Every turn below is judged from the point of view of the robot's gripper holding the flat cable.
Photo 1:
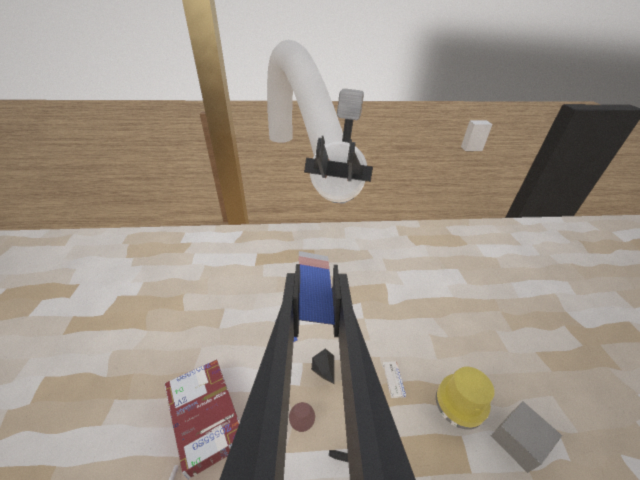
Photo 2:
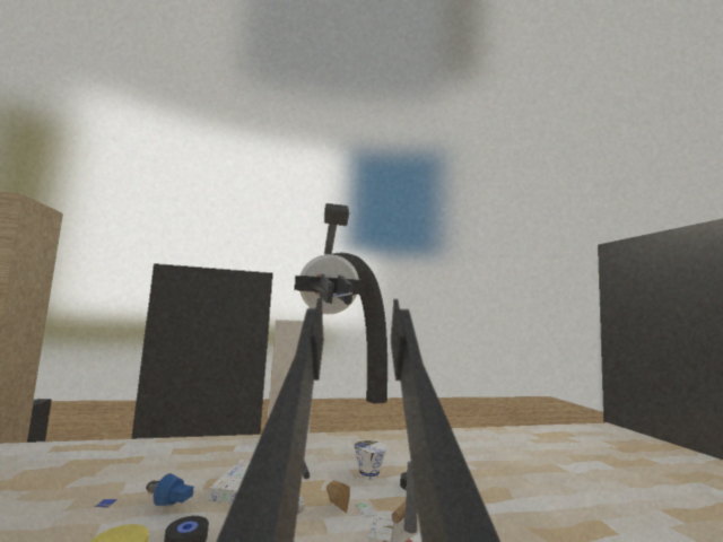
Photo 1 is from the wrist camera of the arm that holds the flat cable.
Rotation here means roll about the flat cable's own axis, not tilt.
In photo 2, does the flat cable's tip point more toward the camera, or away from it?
toward
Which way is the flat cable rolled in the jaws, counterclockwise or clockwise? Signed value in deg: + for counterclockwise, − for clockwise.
-15
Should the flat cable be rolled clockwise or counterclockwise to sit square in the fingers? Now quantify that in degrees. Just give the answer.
15° counterclockwise
